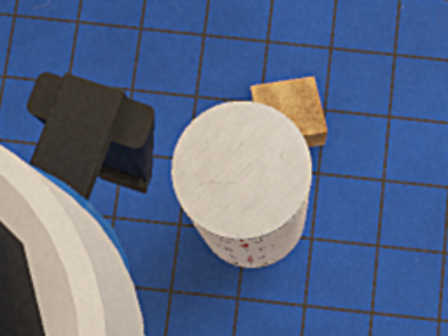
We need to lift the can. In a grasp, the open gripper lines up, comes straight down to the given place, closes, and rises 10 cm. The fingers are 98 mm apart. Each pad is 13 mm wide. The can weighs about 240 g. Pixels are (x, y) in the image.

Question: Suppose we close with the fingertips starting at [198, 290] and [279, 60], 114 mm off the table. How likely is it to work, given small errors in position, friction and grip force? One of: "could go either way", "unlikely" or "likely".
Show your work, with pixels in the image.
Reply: Way in: clear.
The fingers overlap it by 20 mm from their tips.
Width at the pads: 52 mm
Once gripped, the pads press on it head-on.
Weight: about 240 g
Center of mass: [247, 195], 2 mm horizontally from the middle of where it's gripped
The pads can hold that.
Answer: likely
